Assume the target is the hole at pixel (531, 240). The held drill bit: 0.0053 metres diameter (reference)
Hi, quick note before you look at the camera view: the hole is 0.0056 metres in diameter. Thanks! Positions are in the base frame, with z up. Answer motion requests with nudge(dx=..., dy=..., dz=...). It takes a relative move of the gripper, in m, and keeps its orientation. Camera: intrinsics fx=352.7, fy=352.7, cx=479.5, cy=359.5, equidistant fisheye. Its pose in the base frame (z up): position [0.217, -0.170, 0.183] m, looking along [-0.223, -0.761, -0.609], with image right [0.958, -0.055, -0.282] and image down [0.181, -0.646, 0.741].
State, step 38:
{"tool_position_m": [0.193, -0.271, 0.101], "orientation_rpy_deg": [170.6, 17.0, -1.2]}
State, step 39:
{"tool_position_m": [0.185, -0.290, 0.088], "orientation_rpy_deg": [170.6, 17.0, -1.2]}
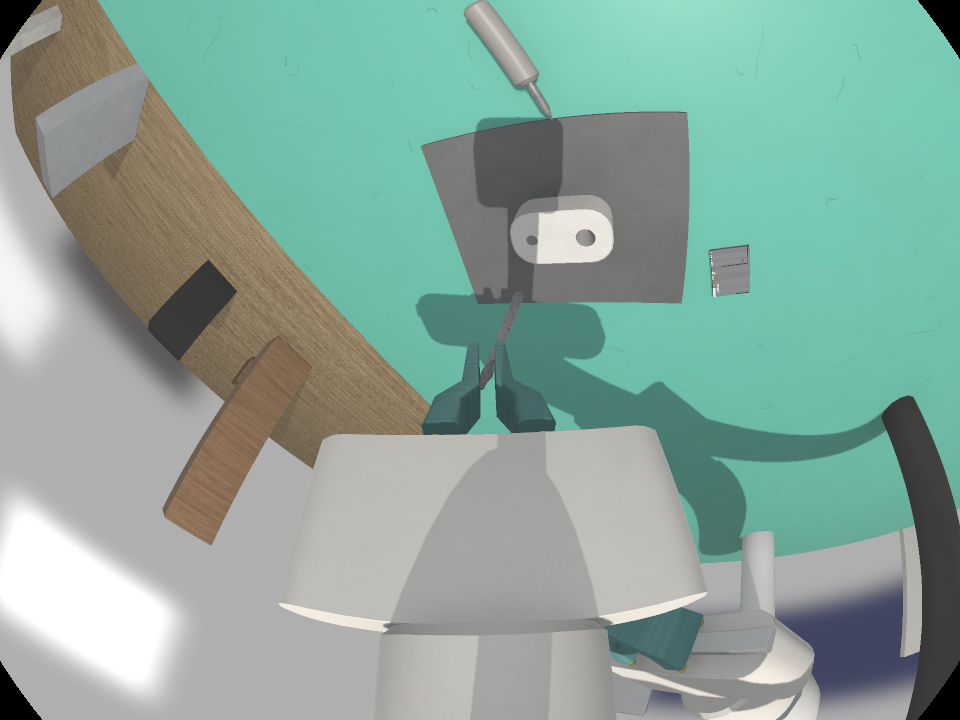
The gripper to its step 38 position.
nudge(dx=0.008, dy=0.019, dz=0.013)

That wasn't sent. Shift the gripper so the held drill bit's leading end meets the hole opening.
nudge(dx=0.006, dy=0.036, dz=0.000)

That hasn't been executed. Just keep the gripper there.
nudge(dx=0.000, dy=0.000, dz=0.000)
